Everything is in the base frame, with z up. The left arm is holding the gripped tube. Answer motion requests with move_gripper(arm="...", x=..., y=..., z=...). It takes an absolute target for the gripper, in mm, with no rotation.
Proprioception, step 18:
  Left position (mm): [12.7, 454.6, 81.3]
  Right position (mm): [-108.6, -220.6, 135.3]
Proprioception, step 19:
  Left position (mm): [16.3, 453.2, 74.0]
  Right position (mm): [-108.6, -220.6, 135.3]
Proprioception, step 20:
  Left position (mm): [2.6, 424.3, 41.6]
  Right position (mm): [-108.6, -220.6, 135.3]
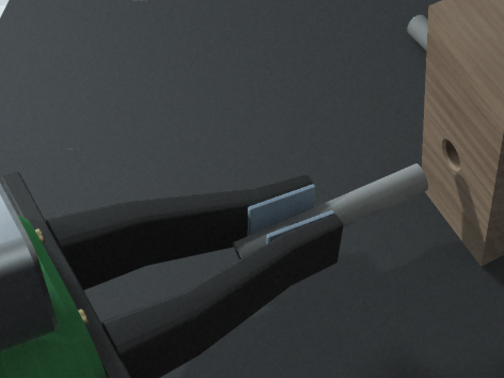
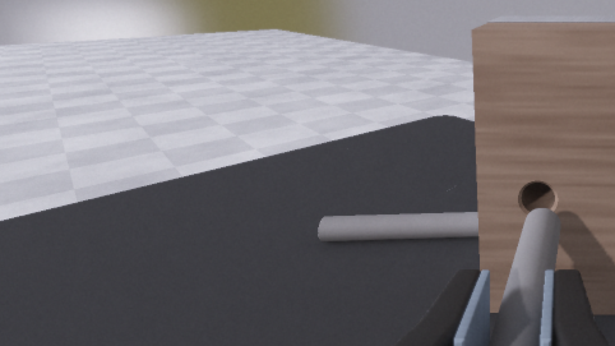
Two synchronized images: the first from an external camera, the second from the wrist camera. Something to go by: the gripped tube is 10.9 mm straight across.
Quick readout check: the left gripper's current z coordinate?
41.6 mm

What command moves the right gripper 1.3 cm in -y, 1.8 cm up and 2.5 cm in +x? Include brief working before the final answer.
Now at [-108.6, -220.6, 135.3]
Move by [25.0, -13.0, 18.0]
x: -108.6 + 25.0 = -83.6
y: -220.6 - 13.0 = -233.6
z: 135.3 + 18.0 = 153.3
So: move_gripper(arm="right", x=-83.6, y=-233.6, z=153.3)
